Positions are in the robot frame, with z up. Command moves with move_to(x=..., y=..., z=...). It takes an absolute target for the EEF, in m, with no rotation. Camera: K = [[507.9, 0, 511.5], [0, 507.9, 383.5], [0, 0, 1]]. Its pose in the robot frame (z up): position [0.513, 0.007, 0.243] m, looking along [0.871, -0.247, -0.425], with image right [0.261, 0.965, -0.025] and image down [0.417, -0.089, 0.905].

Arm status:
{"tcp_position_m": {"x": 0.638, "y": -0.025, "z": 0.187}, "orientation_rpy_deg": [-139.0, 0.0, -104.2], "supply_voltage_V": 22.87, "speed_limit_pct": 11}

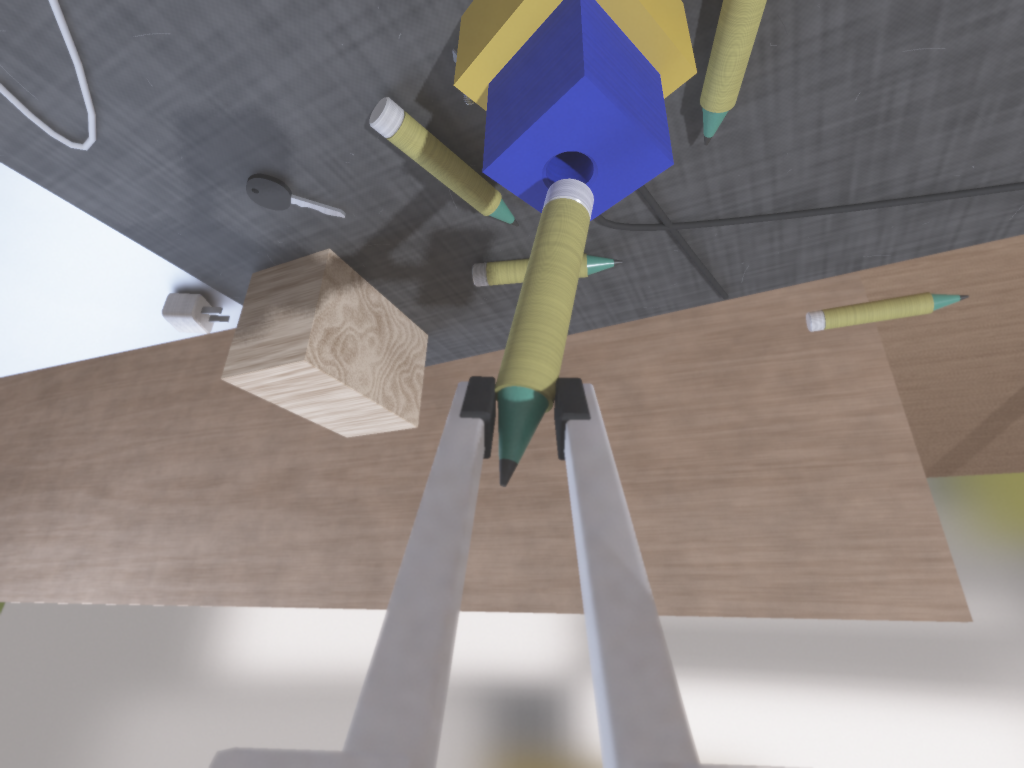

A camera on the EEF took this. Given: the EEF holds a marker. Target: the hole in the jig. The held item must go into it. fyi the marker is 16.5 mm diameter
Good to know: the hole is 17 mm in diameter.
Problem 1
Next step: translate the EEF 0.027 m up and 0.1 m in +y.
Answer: move_to(x=0.638, y=0.075, z=0.214)
